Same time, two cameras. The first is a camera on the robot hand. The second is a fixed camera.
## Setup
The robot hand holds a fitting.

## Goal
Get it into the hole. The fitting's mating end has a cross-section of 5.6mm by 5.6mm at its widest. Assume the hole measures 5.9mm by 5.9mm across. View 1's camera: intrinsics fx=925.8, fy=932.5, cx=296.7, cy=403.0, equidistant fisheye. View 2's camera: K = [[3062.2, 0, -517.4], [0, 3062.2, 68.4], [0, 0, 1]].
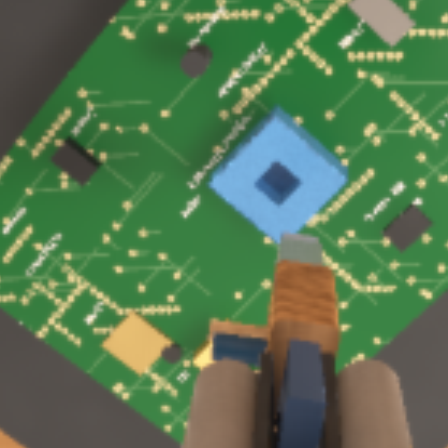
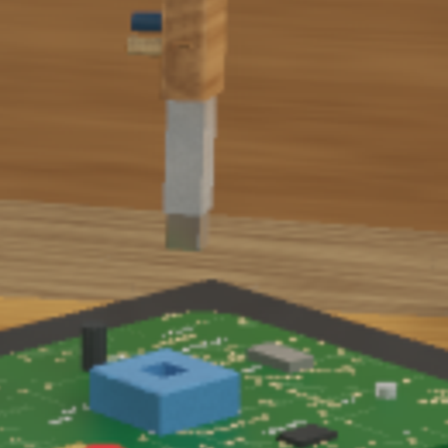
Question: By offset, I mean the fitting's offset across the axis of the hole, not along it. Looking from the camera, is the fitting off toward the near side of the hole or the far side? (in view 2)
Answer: Near side
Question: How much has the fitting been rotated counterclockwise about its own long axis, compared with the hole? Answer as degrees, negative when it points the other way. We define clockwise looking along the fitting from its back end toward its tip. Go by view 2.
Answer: 34.0
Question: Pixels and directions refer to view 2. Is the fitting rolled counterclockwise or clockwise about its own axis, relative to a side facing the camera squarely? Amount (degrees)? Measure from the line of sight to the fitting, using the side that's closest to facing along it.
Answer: Can't tell exactly from this view: probably between 31.0° clockwise and 13.0° counterclockwise. A closer look or another angle would help.
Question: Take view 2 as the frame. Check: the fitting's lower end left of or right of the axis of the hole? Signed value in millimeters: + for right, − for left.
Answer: 3.6
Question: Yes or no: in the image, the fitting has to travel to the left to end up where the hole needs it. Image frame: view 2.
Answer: Yes
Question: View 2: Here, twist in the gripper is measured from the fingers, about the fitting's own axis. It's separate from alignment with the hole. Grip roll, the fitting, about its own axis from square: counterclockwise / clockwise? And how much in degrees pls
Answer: Clockwise, 8.7°
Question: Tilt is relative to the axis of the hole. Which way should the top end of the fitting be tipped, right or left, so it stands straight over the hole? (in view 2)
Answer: It should be tipped left.
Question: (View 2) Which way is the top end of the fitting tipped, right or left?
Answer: It's tipped right.
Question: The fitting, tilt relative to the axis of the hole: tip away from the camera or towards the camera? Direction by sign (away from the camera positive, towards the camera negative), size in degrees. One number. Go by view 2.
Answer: -3.6
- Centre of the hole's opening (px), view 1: [277, 183]
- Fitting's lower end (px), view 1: [297, 251]
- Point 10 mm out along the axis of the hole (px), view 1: [274, 204]
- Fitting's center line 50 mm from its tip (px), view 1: [297, 423]
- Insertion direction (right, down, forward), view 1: [0.03, -0.54, 0.84]
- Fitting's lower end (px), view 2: [186, 247]
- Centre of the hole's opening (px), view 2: [163, 369]
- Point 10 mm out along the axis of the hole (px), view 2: [163, 309]
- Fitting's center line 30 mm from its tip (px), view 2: [193, 58]
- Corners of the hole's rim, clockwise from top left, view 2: [137, 369], [165, 361], [190, 370], [162, 378]
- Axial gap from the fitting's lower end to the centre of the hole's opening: 21.3 mm
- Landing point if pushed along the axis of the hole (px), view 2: [186, 377]
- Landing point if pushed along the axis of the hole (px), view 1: [300, 201]
